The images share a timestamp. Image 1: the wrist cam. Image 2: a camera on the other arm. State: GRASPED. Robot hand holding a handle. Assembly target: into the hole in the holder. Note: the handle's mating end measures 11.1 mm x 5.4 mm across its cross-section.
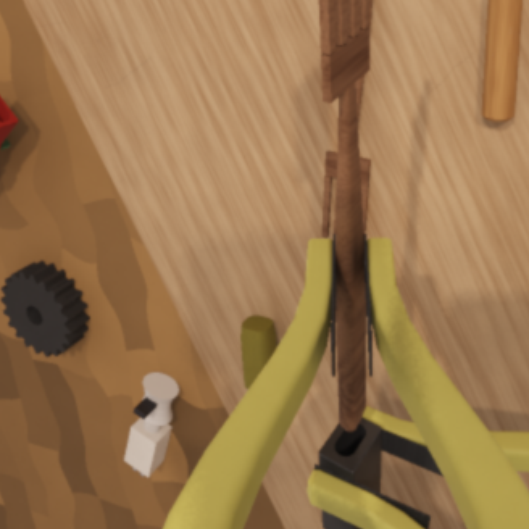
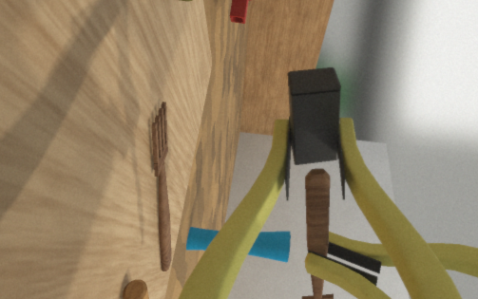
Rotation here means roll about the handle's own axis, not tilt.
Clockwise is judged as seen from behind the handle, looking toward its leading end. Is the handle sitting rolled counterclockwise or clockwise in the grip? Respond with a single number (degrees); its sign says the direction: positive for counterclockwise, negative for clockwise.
-26.8
